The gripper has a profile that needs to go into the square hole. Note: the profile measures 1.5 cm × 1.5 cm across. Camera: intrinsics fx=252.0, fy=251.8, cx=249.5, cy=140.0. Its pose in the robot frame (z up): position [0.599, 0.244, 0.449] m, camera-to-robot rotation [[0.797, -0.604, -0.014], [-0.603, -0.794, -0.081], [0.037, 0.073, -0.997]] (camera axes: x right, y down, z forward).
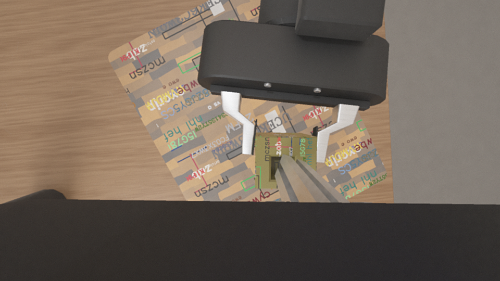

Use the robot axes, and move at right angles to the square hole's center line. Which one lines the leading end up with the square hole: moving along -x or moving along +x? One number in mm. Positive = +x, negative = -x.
-3.6
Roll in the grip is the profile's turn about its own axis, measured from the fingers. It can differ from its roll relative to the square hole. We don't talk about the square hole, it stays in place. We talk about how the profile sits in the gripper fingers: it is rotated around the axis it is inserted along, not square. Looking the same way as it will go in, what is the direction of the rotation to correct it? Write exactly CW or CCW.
CCW
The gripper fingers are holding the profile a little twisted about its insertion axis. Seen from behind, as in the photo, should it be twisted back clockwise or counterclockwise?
Counterclockwise
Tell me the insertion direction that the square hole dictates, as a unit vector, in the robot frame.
[0.04, -0.03, -1.00]
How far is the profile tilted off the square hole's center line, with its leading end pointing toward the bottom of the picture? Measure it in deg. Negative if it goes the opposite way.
0
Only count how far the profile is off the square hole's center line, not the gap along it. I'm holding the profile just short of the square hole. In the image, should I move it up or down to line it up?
down
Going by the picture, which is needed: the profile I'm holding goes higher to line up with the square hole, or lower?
lower
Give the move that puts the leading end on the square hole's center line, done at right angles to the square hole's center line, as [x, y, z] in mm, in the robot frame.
[-3.6, 0.7, -0.2]
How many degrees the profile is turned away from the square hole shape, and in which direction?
19° clockwise
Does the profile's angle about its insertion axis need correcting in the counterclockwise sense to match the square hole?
Yes.
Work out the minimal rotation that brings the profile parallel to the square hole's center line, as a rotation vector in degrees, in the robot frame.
[1, 1, 0]
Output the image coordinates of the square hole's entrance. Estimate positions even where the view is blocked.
(283, 168)
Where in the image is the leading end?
(289, 168)
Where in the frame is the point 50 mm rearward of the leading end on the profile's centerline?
(303, 190)
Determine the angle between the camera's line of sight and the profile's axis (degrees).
13 deg
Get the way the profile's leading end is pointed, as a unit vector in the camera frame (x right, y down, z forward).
[0.04, -0.08, 1.00]
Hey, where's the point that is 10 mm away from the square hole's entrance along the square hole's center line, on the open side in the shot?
(284, 171)
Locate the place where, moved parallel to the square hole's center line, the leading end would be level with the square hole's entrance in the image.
(287, 166)
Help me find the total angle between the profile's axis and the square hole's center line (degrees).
1 deg
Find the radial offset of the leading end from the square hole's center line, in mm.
3.6 mm
